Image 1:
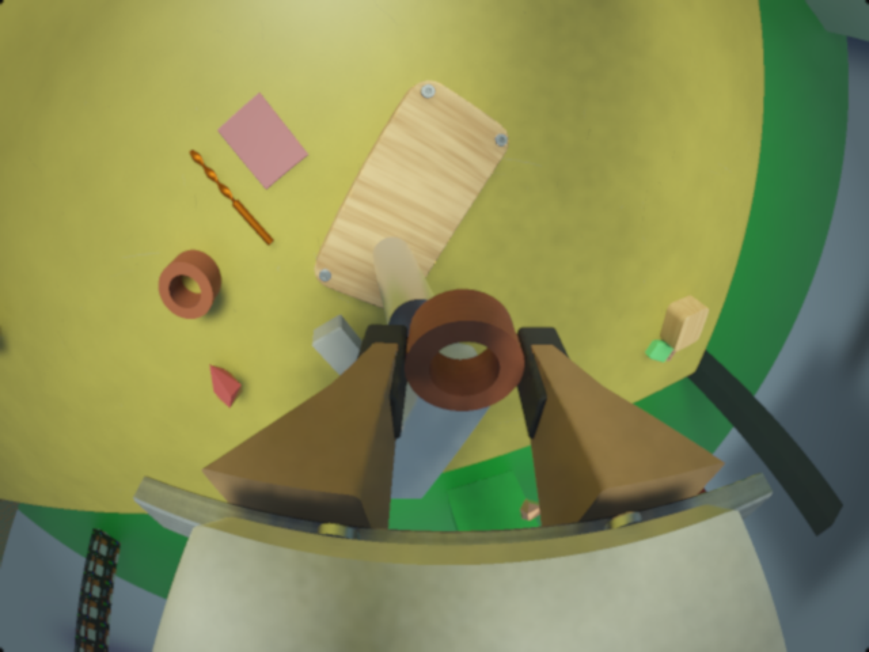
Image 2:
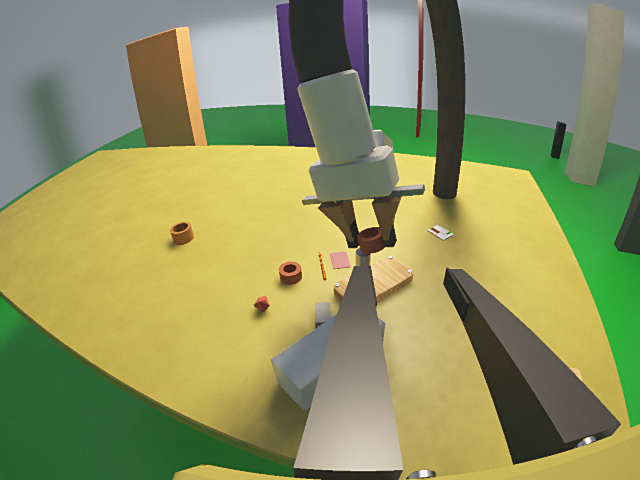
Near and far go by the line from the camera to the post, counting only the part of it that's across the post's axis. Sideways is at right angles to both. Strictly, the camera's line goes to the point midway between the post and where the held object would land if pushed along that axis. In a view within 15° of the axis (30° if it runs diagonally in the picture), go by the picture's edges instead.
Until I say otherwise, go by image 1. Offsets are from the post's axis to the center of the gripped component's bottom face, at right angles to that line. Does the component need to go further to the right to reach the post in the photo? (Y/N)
N

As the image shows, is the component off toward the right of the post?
Yes

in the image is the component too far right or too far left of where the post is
too far right

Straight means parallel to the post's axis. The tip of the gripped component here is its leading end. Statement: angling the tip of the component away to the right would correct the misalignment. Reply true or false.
false

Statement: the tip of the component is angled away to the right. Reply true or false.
true

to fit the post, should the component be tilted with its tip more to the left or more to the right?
left

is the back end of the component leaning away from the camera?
no
